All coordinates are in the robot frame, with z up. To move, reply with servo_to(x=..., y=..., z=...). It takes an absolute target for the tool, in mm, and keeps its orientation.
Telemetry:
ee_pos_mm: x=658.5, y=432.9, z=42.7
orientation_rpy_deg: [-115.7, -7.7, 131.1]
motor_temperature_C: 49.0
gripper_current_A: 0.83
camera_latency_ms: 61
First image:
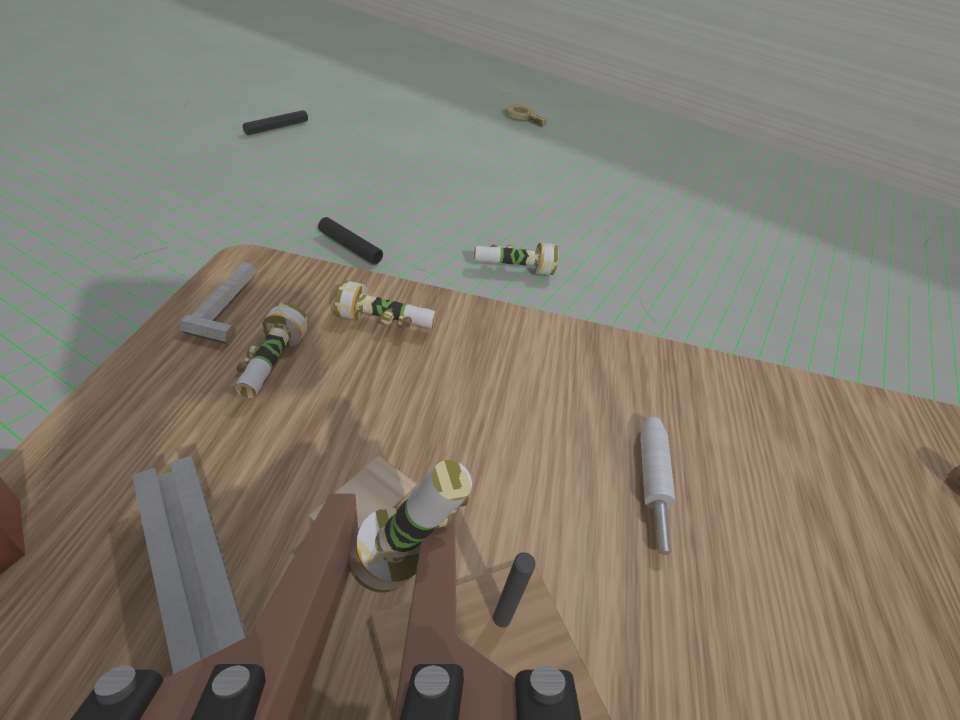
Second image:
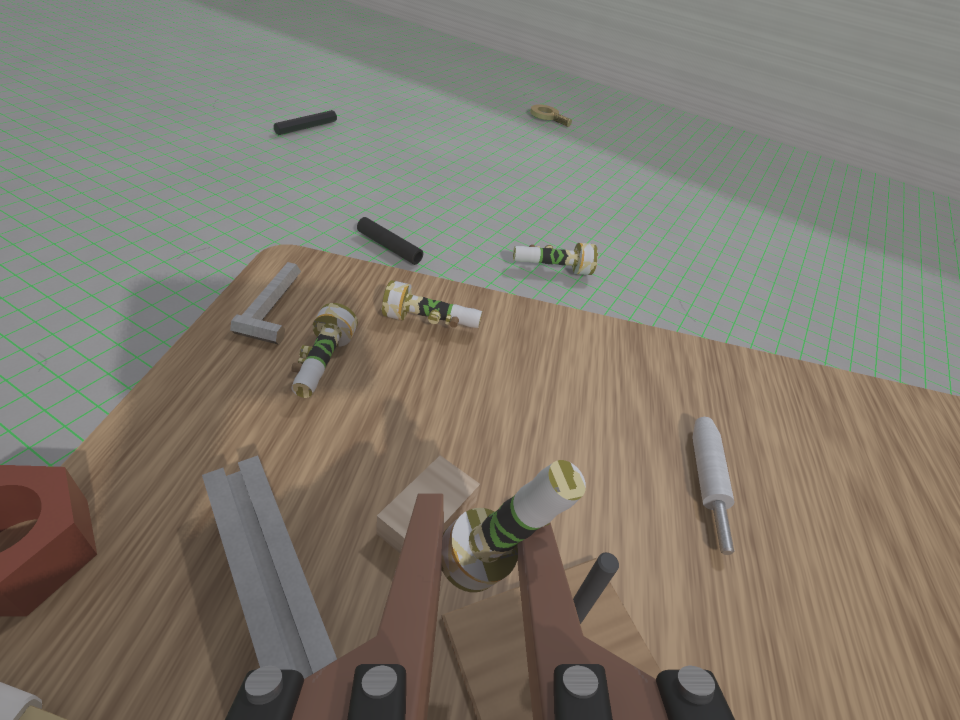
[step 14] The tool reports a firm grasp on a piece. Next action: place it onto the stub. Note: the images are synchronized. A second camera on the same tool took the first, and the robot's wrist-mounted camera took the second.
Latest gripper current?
0.83 A
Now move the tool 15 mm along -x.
servo_to(x=643.5, y=432.9, z=42.7)
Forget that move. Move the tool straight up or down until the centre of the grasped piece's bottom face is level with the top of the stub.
servo_to(x=658.5, y=432.9, z=40.2)
